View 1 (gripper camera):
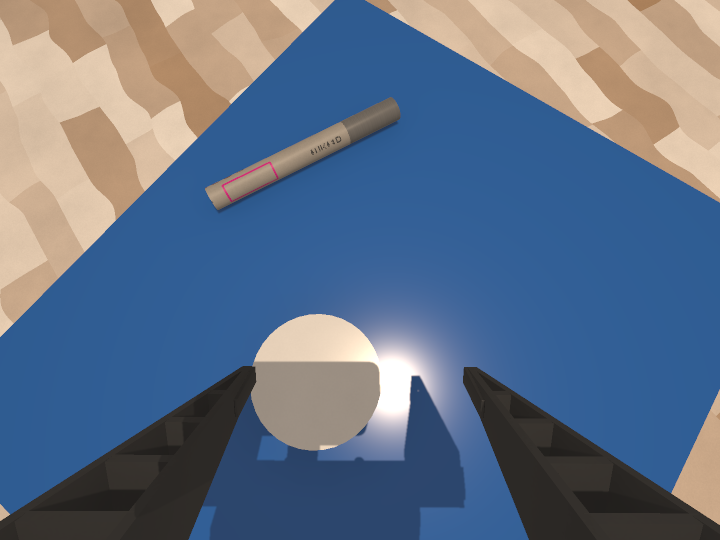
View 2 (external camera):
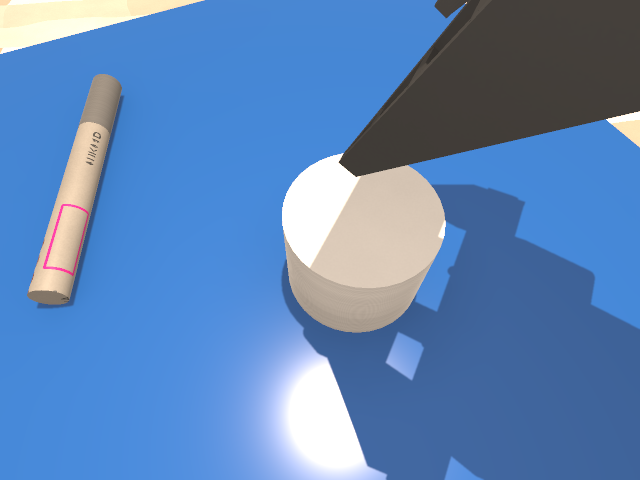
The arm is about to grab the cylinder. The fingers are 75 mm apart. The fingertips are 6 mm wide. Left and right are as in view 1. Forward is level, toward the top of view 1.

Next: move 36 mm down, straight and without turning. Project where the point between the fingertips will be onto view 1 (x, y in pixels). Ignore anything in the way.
(359, 376)

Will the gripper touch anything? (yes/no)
no
